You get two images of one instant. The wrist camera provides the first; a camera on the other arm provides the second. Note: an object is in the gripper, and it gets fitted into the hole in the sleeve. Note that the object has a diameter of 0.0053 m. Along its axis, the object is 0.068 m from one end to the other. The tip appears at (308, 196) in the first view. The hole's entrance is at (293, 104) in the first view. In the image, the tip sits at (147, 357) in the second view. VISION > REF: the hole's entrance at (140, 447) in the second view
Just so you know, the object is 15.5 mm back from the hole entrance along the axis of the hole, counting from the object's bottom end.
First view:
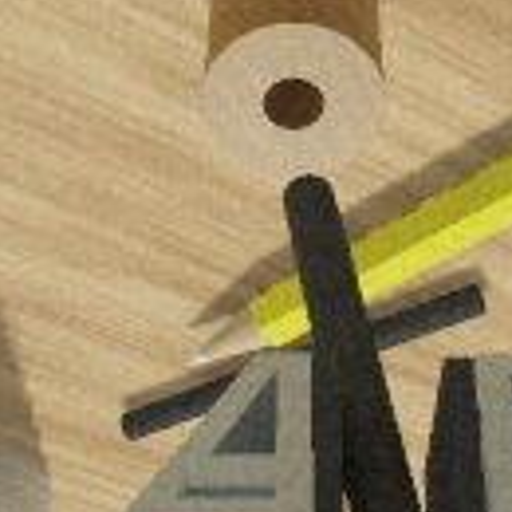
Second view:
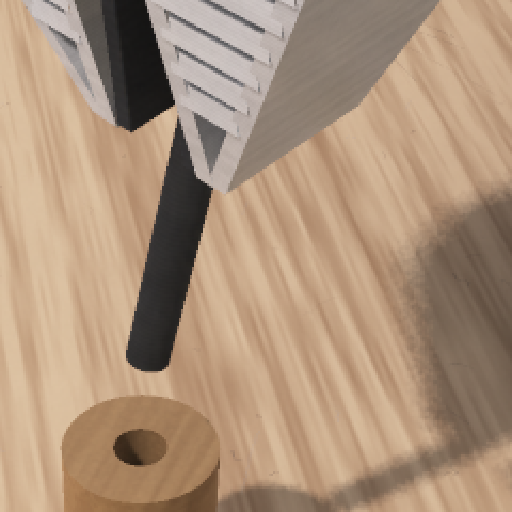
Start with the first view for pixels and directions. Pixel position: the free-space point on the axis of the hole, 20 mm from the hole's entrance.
(293, 224)
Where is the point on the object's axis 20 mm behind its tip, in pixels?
(337, 317)
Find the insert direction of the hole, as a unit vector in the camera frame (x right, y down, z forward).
[0.00, -0.75, 0.66]
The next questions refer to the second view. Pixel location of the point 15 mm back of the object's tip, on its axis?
(172, 254)
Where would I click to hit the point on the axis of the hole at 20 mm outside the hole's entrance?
(140, 320)
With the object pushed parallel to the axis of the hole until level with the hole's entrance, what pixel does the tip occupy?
(146, 454)
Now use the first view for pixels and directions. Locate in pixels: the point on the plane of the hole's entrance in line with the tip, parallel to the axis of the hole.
(307, 105)
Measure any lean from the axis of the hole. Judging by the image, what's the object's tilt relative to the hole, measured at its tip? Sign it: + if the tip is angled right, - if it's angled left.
-7°
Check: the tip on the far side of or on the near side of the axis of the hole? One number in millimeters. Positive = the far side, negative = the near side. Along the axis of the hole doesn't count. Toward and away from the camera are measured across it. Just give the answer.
0.2
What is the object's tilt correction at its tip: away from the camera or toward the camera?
The tip needs 7° toward the camera.
